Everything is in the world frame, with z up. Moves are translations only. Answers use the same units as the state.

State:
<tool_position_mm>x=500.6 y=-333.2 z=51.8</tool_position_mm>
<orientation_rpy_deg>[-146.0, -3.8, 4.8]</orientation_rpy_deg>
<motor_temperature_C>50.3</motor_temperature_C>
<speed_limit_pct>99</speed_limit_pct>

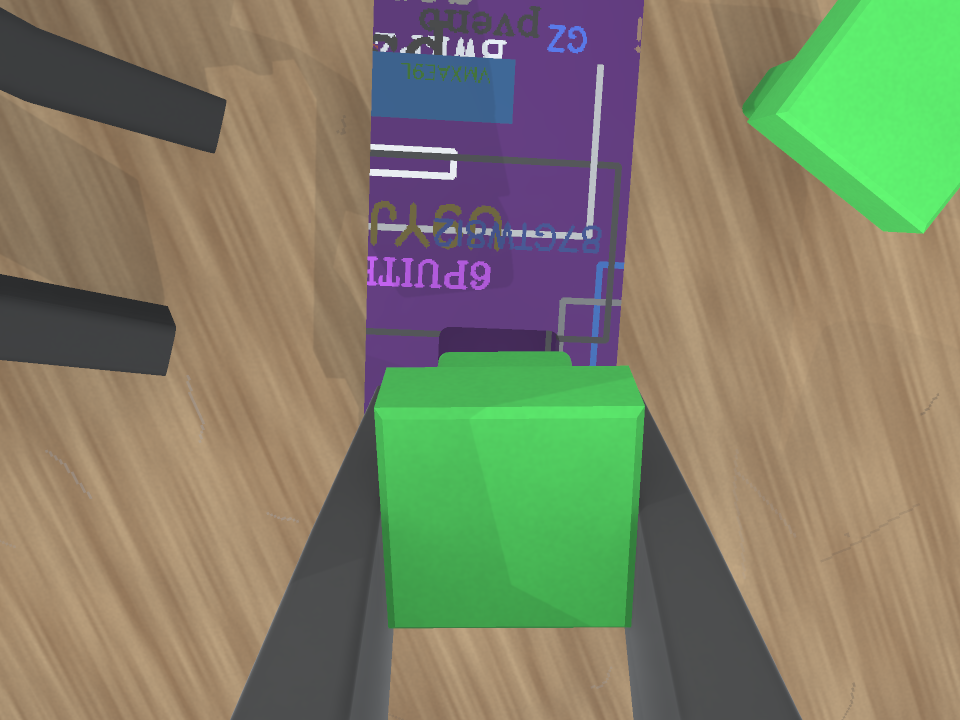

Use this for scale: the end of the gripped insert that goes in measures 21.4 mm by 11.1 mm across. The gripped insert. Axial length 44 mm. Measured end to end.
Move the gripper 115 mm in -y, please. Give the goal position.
x=500.6 y=-448.2 z=51.8
